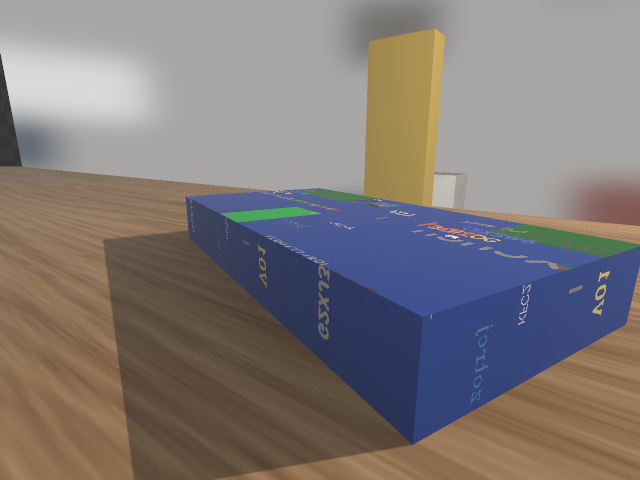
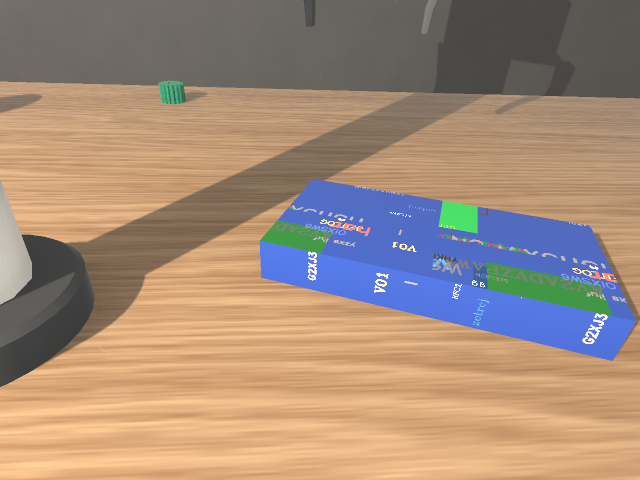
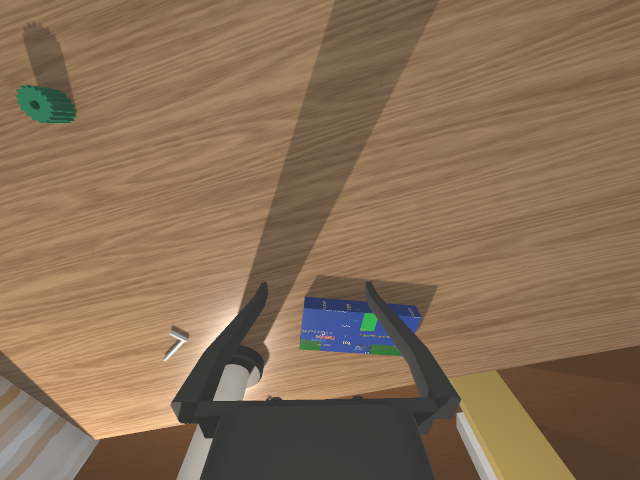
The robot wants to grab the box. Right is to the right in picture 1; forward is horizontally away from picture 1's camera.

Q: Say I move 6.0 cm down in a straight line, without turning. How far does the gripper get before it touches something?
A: All the way
